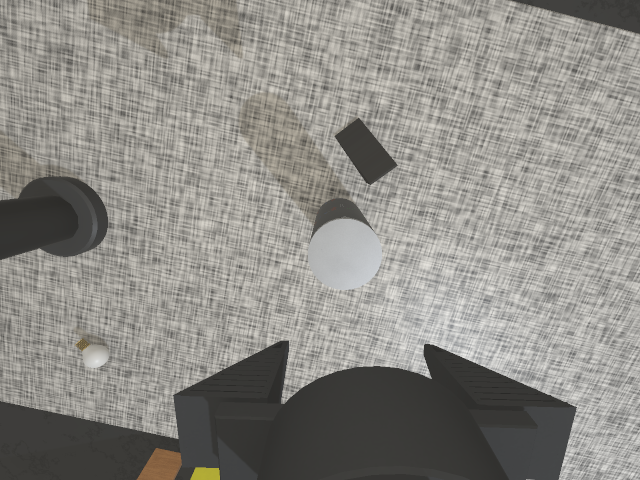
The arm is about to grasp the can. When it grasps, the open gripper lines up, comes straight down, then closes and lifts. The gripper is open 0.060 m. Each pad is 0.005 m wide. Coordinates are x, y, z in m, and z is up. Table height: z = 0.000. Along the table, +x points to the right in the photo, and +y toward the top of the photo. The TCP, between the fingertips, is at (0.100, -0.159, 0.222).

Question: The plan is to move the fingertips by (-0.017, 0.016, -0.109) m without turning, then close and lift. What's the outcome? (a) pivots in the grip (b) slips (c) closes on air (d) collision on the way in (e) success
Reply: d
